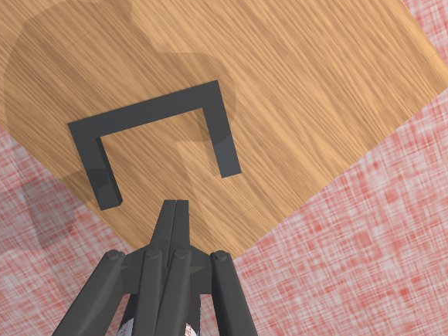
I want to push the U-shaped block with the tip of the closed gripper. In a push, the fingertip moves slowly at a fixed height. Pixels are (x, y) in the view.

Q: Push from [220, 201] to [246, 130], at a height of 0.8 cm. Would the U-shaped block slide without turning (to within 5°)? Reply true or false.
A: false
